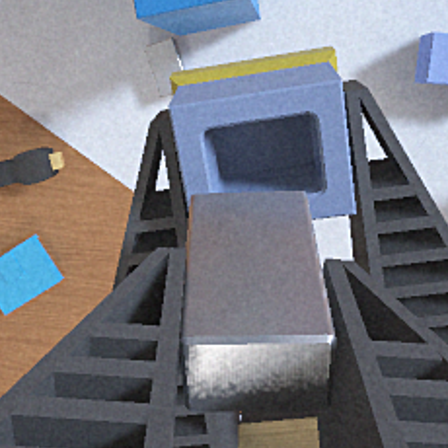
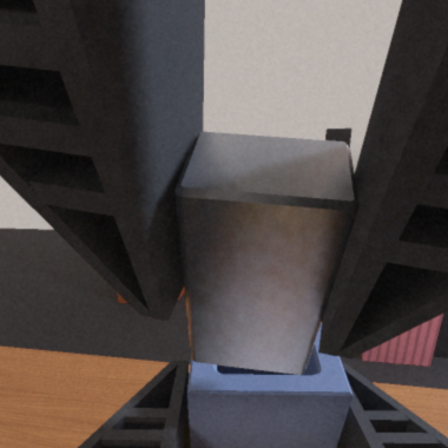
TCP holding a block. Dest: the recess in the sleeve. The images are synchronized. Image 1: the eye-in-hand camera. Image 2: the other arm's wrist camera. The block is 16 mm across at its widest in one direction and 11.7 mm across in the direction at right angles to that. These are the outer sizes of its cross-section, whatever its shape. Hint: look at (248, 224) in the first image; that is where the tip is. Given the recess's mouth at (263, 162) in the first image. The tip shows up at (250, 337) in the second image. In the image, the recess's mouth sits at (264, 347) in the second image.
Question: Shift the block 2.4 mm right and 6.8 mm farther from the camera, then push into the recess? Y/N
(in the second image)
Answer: No. Swing the block's rear end 13.1° farther from the camera, pivoting on its tip. Roll it 7.4° counterclockwise, as seen from its rear end. Then make that move, and push it straight in.
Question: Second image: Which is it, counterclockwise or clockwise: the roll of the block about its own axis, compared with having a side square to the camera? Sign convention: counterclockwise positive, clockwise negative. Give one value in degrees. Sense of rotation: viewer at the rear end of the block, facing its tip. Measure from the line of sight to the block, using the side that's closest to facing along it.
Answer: -0.2
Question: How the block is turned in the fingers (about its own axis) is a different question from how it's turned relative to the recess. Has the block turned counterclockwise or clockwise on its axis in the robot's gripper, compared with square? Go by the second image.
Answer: counterclockwise
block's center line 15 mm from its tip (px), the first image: (252, 297)
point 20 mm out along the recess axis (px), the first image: (267, 213)
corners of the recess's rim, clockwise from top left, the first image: (201, 130), (315, 113), (324, 192), (215, 207)
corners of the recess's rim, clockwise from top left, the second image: (217, 324), (306, 325), (319, 373), (216, 371)
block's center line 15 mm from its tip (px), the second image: (258, 261)
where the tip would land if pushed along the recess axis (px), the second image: (248, 373)
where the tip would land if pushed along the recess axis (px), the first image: (248, 204)
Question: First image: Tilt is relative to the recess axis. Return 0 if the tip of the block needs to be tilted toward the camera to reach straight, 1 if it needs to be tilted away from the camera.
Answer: 1
